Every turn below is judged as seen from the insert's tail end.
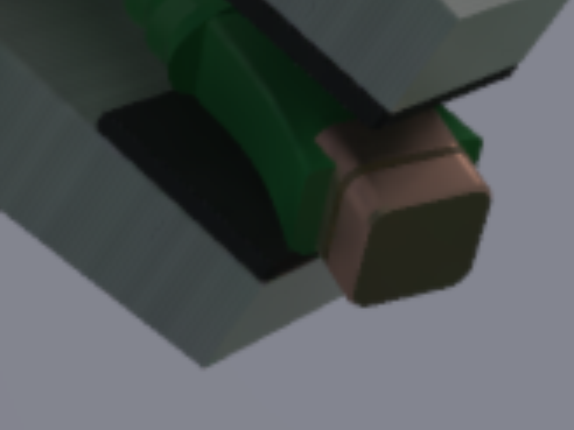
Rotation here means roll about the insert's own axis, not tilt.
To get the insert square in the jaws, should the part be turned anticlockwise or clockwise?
Anticlockwise

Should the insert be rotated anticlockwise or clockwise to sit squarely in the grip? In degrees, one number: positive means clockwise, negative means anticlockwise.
-26
